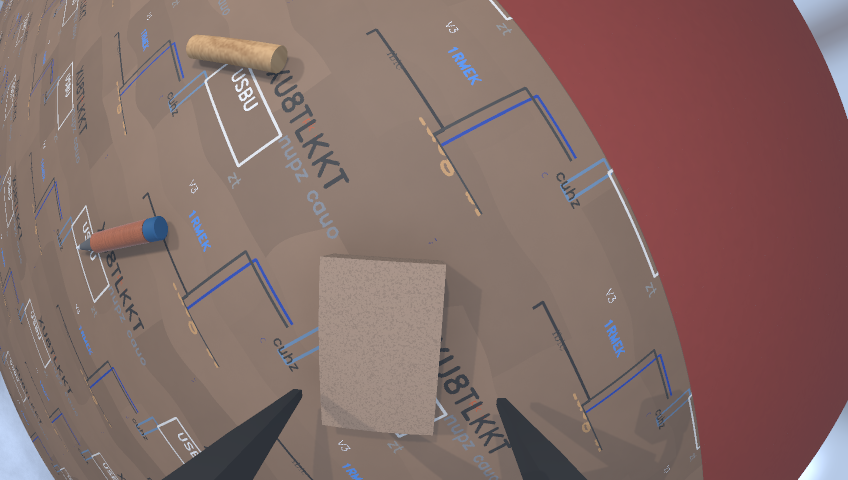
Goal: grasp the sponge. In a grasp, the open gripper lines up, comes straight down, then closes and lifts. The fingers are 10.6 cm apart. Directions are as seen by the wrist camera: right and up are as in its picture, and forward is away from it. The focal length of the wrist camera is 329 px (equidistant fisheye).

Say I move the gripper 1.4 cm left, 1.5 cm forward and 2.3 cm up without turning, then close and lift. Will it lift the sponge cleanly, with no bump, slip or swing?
Yes.

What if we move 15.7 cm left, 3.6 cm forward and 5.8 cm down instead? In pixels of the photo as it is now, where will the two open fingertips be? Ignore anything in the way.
[163, 404] and [265, 434]

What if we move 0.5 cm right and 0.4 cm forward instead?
[313, 390] and [504, 397]
